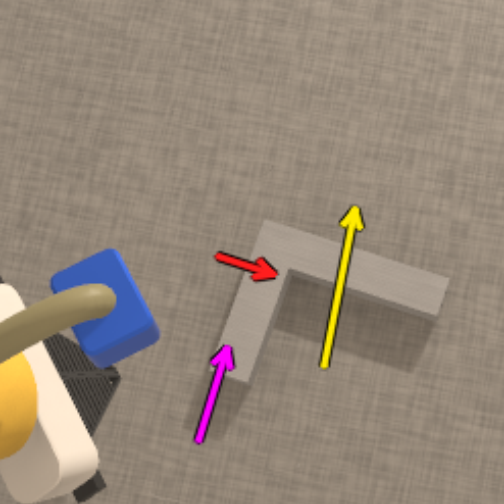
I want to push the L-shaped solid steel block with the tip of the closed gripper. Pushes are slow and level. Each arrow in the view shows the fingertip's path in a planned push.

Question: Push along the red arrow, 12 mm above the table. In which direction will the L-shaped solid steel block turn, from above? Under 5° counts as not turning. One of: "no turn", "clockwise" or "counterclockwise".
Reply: no turn
